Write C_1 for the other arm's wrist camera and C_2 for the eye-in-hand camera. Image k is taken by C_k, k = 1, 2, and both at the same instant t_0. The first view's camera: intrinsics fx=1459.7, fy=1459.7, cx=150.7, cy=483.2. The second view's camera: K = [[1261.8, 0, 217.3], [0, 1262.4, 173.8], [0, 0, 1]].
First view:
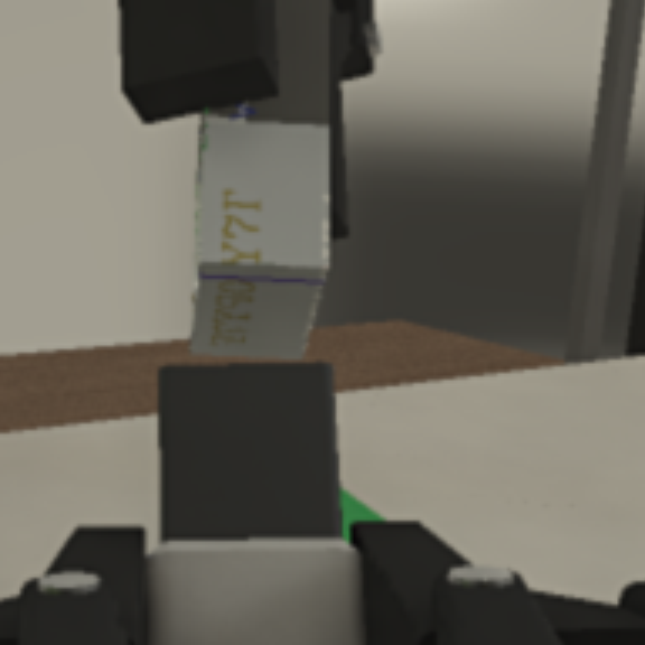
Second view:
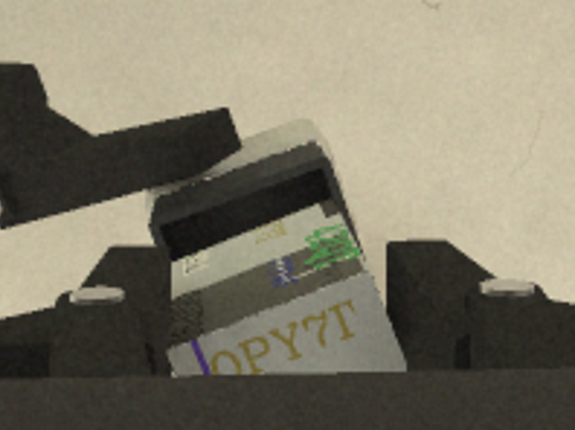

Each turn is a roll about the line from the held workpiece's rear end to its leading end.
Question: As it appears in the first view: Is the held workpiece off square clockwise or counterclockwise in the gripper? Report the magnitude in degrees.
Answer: 21.2° clockwise

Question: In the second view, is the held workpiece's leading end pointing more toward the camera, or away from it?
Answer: Away
